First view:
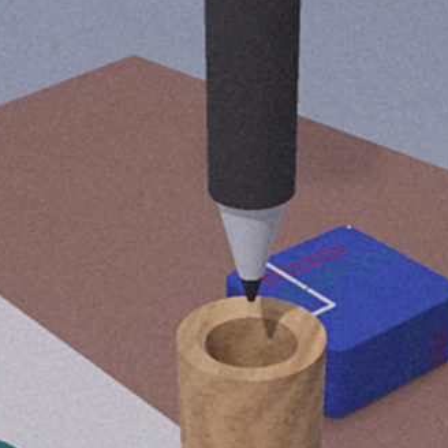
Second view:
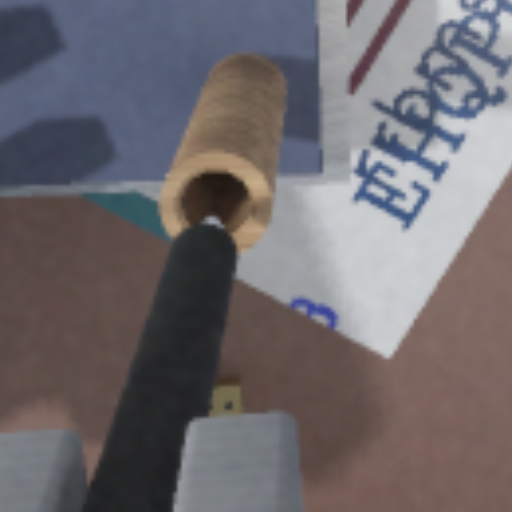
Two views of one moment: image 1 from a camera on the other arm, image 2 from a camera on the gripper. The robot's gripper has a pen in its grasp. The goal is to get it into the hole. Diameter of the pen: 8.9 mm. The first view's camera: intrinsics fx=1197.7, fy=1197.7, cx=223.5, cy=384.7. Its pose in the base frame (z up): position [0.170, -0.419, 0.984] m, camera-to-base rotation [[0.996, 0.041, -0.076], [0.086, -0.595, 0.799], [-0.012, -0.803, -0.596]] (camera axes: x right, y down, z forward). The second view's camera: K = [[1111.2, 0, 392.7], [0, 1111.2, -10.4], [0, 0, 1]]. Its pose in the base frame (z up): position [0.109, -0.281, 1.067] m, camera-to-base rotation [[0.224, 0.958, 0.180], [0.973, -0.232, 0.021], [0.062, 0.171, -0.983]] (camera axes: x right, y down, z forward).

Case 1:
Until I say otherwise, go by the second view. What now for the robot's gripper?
It's lined up and straight, so push it straight in.
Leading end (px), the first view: (251, 300)
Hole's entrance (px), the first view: (251, 336)
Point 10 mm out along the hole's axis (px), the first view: (251, 257)
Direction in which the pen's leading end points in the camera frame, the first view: [0.01, 0.80, 0.60]
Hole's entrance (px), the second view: (216, 205)
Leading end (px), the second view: (213, 217)
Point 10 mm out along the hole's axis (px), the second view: (209, 231)
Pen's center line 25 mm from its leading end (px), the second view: (193, 294)
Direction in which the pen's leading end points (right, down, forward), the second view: [-0.06, -0.17, 0.98]
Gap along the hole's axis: 4.6 mm
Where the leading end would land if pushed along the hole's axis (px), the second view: (216, 205)
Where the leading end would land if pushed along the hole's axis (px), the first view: (251, 335)
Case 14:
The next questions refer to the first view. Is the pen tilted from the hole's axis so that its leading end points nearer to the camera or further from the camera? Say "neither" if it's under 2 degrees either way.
neither
